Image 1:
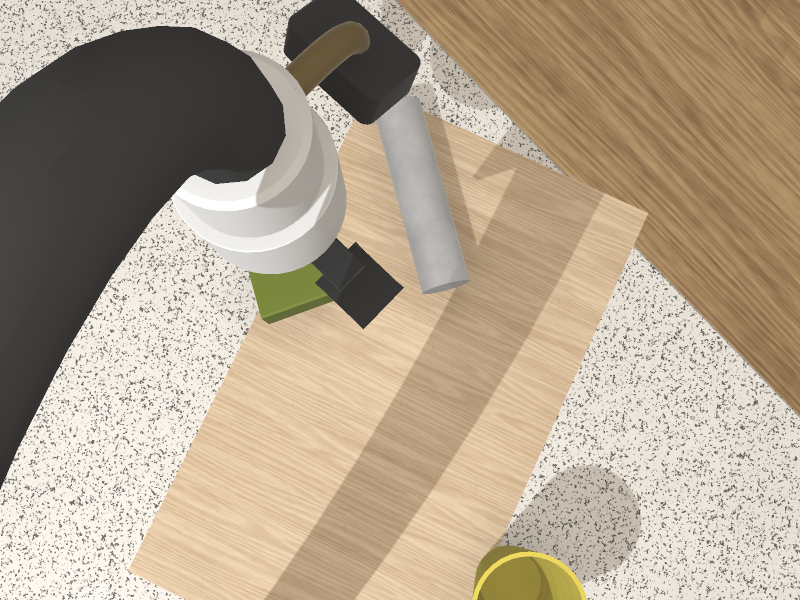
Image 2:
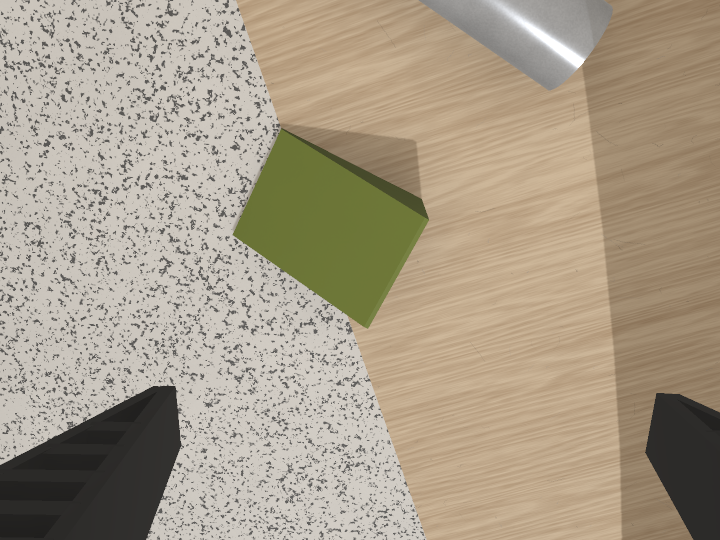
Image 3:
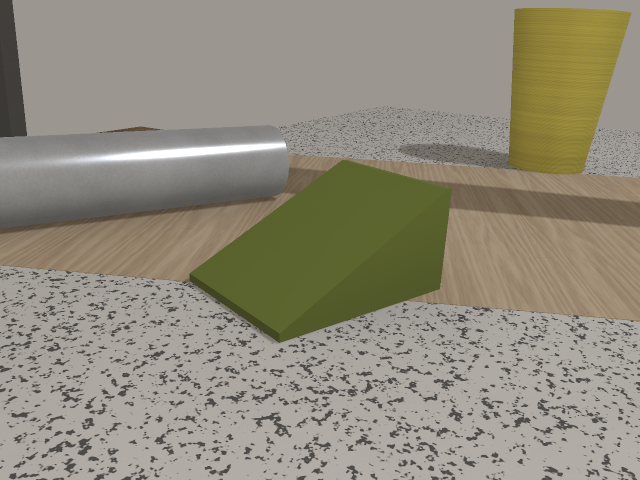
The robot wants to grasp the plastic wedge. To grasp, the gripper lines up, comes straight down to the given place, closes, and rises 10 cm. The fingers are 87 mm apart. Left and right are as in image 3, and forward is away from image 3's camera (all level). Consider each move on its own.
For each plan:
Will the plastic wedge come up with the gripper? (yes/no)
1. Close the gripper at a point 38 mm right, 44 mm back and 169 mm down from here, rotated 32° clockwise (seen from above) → no
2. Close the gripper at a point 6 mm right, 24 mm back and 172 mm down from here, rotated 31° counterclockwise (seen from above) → no
